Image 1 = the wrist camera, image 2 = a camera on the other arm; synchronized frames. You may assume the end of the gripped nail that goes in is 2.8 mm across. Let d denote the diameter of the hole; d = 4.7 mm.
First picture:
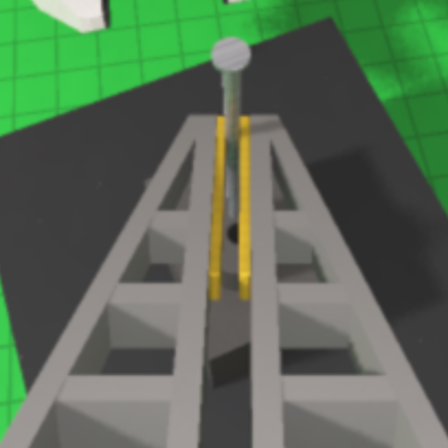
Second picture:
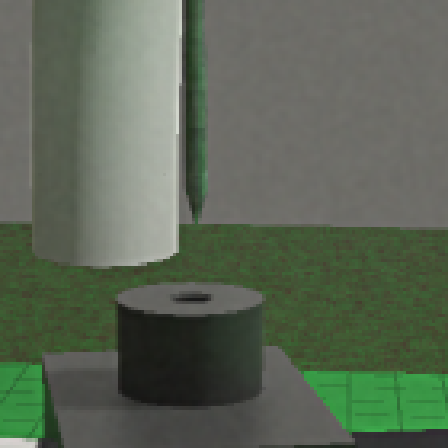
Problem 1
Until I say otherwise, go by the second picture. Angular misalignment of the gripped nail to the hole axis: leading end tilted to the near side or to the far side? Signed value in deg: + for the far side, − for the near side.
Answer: 0
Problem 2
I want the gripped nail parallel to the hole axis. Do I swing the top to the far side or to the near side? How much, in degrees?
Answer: 0 degrees
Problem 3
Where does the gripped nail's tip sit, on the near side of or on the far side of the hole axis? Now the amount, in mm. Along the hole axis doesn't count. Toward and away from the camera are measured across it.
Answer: far side, 1 mm
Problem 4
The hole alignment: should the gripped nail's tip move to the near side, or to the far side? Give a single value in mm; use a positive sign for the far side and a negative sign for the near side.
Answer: -1
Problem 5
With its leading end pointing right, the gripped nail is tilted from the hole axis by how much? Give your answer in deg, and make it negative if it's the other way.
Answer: 0
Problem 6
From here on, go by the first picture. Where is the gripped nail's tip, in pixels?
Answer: (235, 219)
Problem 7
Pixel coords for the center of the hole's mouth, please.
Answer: (238, 232)
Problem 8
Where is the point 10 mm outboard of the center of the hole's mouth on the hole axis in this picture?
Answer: (237, 214)
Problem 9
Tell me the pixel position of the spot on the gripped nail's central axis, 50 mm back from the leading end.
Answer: (232, 105)
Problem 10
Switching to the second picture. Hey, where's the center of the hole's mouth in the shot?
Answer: (190, 297)
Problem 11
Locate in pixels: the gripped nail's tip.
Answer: (196, 223)
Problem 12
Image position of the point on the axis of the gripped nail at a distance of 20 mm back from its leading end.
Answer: (194, 59)
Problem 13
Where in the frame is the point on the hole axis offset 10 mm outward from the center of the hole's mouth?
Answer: (190, 217)
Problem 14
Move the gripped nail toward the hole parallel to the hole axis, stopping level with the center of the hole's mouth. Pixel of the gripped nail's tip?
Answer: (196, 296)
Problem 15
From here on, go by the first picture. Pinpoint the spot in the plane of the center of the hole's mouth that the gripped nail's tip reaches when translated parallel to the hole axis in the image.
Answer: (235, 235)
